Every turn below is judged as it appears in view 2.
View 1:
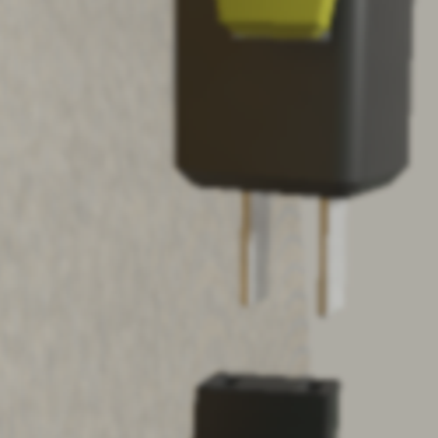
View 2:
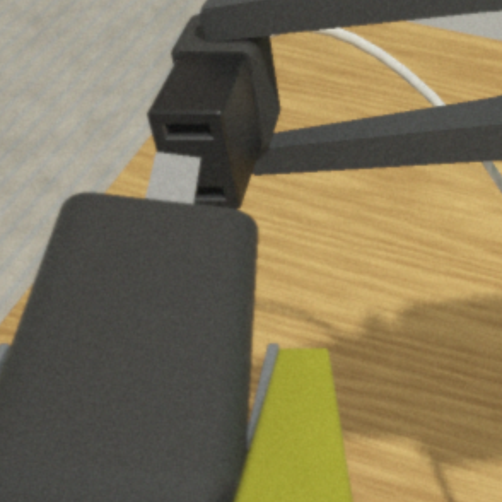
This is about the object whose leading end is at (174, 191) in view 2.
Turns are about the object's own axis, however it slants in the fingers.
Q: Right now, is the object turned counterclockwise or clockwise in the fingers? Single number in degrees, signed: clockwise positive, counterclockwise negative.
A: 16
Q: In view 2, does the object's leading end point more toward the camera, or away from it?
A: away
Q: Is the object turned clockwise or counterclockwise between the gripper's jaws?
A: clockwise
